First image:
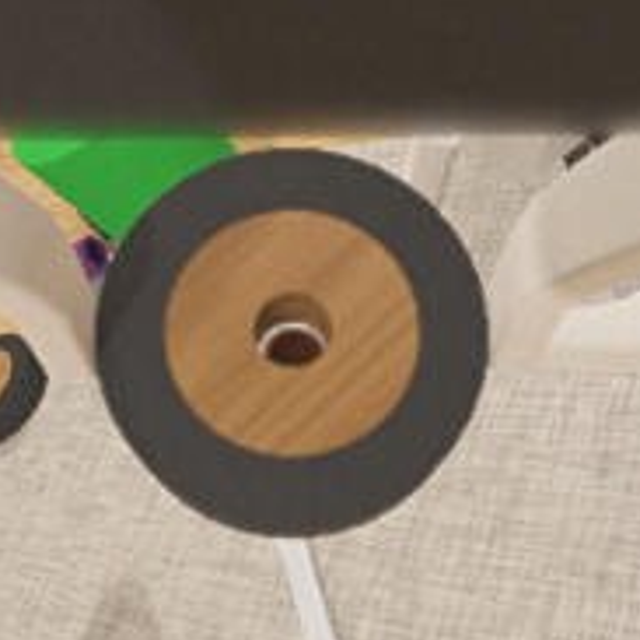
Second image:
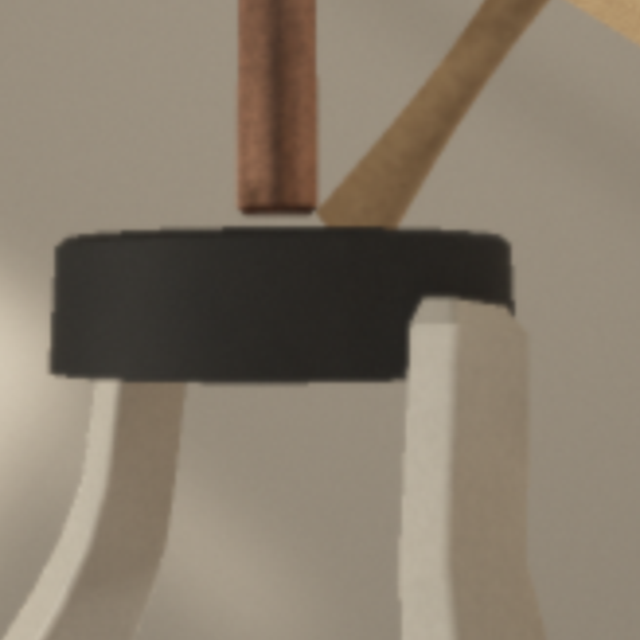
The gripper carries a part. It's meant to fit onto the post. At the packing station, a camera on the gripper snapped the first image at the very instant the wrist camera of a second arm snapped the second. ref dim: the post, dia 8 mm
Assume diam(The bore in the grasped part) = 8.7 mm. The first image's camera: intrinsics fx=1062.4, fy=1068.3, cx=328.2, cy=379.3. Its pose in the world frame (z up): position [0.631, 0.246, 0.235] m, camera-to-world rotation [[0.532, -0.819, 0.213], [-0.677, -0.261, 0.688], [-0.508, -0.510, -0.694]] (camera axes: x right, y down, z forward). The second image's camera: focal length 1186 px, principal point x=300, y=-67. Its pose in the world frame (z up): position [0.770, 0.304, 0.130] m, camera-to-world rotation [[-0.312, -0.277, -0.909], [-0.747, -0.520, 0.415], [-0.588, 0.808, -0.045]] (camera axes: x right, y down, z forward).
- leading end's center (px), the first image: x=293, y=357
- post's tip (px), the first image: x=293, y=356
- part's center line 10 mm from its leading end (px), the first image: x=292, y=334
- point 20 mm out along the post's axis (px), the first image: x=292, y=307
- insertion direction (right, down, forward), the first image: [-0.03, 0.23, 0.97]
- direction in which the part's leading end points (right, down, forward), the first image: [-0.03, 0.24, 0.97]
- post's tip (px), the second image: x=277, y=215
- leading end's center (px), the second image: x=283, y=240
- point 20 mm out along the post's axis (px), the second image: x=278, y=437
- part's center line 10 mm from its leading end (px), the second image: x=283, y=349
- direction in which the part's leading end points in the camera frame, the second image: [-0.01, -0.95, 0.30]
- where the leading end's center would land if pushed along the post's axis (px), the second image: x=283, y=215
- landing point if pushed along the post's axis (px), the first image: x=293, y=362
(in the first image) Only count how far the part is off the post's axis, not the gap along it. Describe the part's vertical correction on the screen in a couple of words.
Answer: Move it up
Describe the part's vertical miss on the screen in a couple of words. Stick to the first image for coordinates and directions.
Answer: Too far down
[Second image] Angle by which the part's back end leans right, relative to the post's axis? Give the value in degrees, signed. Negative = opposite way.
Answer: 0
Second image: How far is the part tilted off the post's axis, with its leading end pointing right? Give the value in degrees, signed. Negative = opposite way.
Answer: 0
